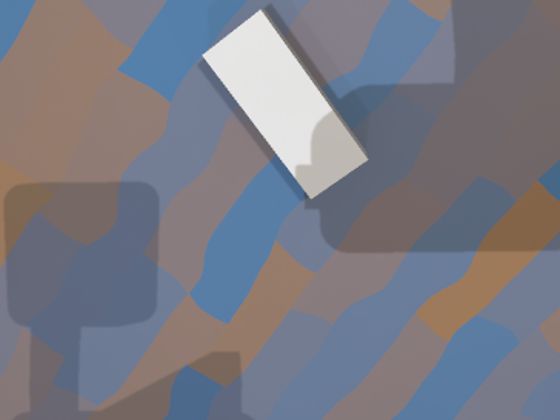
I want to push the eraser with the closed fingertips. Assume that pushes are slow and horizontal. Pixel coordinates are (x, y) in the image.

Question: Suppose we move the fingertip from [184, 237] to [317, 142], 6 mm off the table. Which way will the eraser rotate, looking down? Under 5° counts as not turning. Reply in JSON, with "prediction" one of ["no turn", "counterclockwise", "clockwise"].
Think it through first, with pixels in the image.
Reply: In the image, it goes mostly right.
The center of mass is at [288, 105].
The push's line passes below the center of mass.
Pushing right, below the center of mass, turns it counterclockwise.
Answer: {"prediction": "counterclockwise"}
